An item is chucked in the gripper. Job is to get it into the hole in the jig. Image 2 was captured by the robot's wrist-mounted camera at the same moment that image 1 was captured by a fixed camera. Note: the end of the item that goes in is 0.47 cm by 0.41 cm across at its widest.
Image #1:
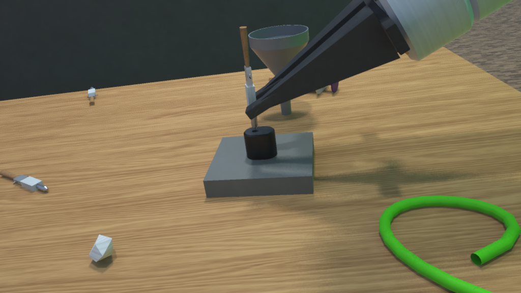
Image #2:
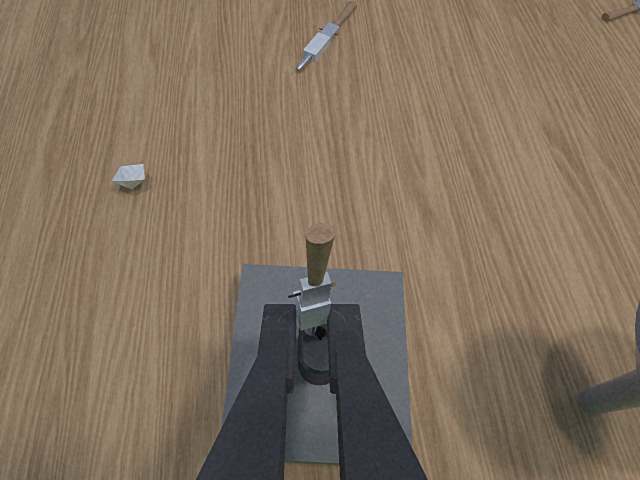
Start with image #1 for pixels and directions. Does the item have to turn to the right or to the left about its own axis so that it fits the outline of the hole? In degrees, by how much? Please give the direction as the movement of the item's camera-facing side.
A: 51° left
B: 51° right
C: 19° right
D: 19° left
D
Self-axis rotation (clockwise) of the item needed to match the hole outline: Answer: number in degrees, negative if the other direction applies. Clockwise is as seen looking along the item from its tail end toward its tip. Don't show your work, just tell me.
19
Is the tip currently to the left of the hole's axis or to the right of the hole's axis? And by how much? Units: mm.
0.2 mm right
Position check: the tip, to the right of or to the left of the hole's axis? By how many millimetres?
0.2 mm right
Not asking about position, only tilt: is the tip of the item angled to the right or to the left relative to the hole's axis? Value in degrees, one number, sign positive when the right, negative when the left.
-1
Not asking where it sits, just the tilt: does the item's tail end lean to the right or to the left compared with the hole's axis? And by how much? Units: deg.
1° right
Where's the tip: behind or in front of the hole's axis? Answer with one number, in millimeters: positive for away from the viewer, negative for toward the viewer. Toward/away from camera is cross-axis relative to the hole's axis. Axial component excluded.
-3.9
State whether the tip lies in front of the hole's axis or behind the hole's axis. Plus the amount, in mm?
3.9 mm in front
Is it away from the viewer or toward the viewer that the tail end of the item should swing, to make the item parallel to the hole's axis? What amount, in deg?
0°
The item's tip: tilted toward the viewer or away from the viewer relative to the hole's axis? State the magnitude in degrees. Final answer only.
0°
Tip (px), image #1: (254, 128)
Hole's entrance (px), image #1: (254, 131)
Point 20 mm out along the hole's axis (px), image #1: (251, 106)
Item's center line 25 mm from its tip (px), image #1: (250, 96)
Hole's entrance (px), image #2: (320, 332)
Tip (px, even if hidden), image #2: (310, 331)
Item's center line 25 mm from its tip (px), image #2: (312, 308)
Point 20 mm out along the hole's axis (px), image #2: (322, 313)
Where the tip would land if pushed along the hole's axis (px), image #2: (309, 334)
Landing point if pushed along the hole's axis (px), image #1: (255, 133)
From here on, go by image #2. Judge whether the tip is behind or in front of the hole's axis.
In front
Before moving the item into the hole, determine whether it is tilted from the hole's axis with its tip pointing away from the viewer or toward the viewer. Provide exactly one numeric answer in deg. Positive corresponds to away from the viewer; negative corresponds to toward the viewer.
1
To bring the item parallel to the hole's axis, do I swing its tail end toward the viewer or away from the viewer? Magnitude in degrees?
1° away
